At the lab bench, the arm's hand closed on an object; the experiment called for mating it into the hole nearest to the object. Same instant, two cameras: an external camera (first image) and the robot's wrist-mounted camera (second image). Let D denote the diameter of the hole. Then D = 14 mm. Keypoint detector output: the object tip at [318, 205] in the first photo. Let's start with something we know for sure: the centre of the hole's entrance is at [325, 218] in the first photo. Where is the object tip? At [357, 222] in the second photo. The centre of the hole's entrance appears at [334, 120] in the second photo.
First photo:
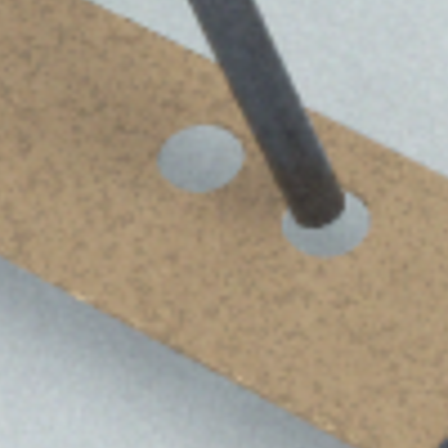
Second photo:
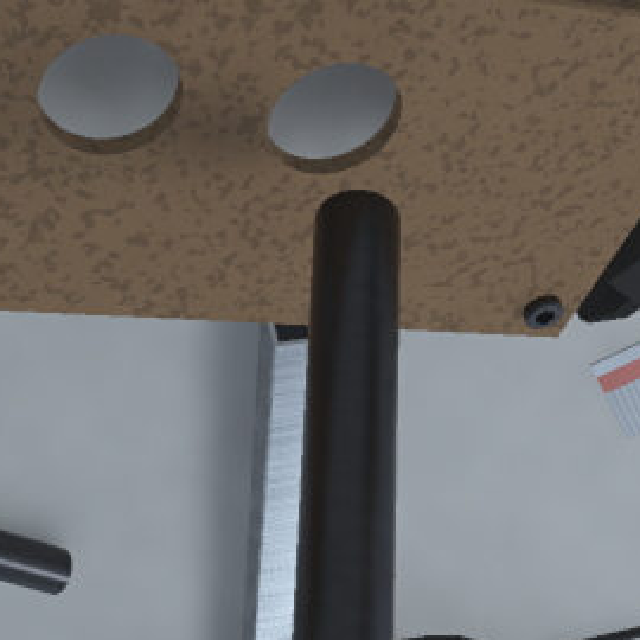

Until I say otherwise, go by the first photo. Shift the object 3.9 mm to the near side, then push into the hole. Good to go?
No. That move goes the wrong way. Swing the object's rear end 13.7° right and 6.0° to the near side, pivoting on its tip. Move the object 3.9 mm to the far side. Then guide it straight in.
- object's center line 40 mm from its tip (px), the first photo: [240, 40]
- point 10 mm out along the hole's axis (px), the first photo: [323, 183]
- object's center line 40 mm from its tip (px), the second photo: [345, 555]
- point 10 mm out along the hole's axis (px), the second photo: [357, 192]
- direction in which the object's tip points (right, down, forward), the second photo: [0.05, -0.89, 0.45]
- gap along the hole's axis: 10.0 mm
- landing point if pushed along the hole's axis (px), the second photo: [335, 151]
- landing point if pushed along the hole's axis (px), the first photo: [320, 240]

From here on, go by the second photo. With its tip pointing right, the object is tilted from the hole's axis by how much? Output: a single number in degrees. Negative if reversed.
13.9
